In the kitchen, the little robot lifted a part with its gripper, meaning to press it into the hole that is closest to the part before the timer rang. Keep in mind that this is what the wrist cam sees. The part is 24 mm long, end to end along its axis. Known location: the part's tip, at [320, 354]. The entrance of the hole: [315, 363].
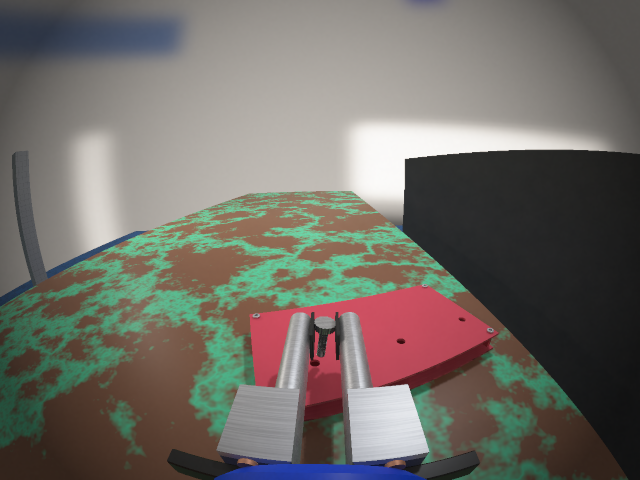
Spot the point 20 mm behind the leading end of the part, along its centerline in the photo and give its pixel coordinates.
[324, 328]
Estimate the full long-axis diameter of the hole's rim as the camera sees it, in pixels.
10 px
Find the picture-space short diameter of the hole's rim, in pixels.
7 px
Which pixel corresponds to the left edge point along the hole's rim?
[309, 363]
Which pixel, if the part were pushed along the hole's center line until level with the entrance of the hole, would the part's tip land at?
[320, 365]
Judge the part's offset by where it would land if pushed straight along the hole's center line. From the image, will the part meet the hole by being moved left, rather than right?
Yes
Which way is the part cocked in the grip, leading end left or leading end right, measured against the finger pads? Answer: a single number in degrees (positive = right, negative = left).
-7
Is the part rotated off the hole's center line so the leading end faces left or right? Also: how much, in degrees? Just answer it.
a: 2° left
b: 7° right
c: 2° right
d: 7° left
d
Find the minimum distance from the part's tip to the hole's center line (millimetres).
4.1 mm
